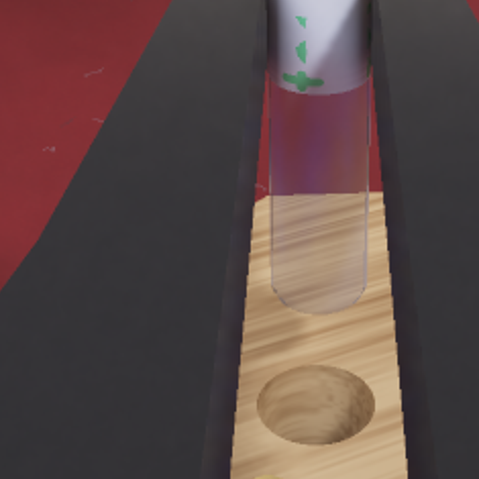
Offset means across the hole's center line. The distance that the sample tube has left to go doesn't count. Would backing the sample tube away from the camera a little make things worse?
Yes
